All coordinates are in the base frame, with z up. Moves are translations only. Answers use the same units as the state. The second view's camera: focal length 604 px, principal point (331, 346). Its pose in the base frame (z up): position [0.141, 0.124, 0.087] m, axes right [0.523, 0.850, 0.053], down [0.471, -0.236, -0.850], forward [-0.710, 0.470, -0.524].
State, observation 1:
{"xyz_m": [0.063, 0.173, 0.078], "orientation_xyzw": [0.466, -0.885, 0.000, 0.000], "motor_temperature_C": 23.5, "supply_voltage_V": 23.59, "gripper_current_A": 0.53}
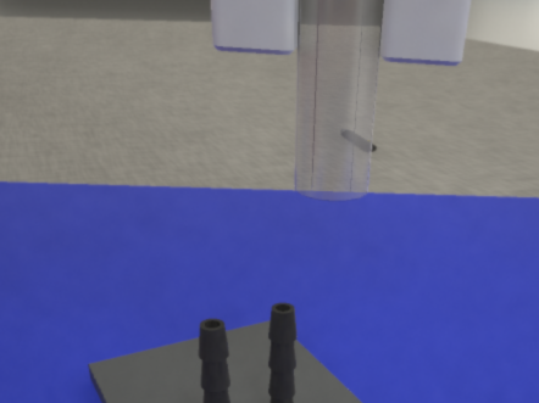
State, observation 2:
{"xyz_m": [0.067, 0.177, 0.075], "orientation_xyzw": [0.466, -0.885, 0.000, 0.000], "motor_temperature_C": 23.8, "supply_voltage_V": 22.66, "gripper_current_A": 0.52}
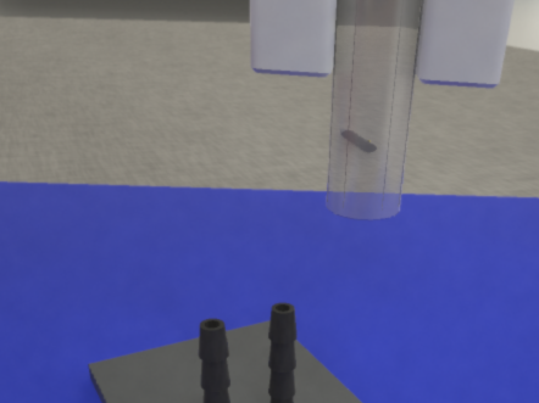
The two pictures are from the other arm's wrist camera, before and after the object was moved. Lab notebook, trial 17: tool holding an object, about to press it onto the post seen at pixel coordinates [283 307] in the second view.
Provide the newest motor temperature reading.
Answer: 23.8 C
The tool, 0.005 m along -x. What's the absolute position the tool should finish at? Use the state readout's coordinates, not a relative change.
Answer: [0.062, 0.177, 0.075]
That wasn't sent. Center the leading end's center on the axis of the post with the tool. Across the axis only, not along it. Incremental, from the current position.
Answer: [-0.016, -0.005, 0.000]
